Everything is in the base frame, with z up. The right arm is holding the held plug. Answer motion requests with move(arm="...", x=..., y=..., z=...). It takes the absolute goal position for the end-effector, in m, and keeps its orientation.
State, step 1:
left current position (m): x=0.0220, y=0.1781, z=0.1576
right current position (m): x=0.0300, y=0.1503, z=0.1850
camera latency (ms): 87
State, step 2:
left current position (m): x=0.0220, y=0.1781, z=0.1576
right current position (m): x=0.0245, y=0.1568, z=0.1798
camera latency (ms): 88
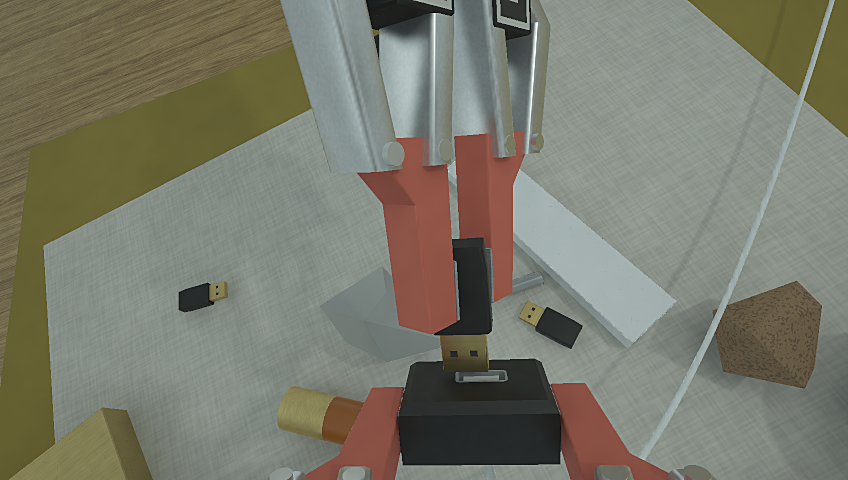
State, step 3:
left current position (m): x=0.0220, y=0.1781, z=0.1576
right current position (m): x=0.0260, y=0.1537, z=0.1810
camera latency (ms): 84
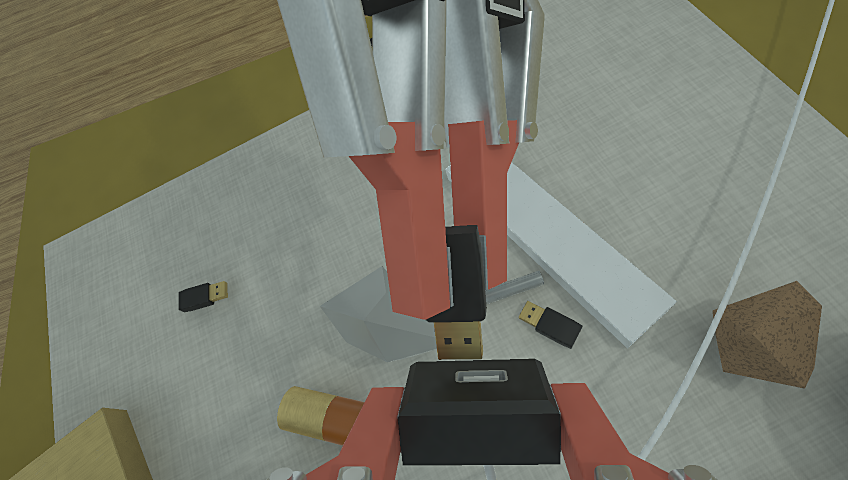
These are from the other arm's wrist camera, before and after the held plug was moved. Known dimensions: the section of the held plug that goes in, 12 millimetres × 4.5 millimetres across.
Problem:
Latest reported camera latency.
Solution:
84 ms
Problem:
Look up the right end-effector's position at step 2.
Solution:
x=0.0245, y=0.1568, z=0.1798
